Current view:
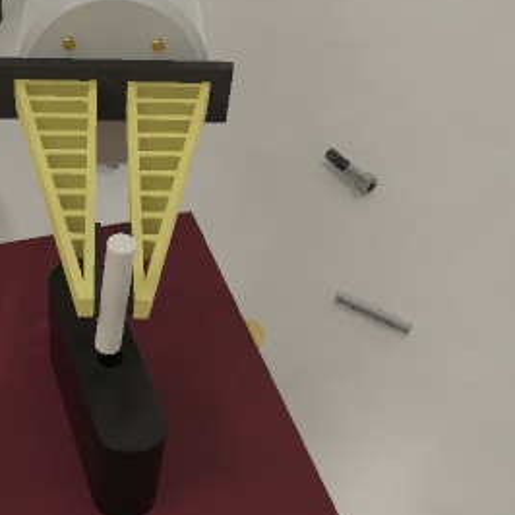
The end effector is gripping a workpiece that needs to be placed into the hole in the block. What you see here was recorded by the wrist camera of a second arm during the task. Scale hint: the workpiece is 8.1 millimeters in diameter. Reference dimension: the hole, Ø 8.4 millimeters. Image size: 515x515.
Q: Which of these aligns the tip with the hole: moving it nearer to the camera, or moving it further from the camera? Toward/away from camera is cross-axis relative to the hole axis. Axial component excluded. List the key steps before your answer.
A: Tip at x=107, y=344, hole at x=110, y=356
Gap along the axis ≈ 8.7 mm
Pushed straight in, it lands at x=106, y=361
Its miss has a component of 5.1 px nearer to the camera
Scale that way ≈ 2.4 px/mm
Offset = 5.1 / 2.4 = 2.1 mm
Answer: Further

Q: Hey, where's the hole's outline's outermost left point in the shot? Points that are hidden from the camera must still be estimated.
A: x=97, y=356

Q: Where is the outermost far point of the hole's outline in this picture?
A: x=111, y=346

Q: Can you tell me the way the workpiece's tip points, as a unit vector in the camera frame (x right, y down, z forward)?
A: [-0.06, 0.61, 0.79]

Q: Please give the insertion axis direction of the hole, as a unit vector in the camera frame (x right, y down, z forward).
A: [0.00, 0.61, 0.79]

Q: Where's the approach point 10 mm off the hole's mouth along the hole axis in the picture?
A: x=111, y=336

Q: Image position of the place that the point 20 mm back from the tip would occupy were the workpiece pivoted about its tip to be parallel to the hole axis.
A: x=110, y=301
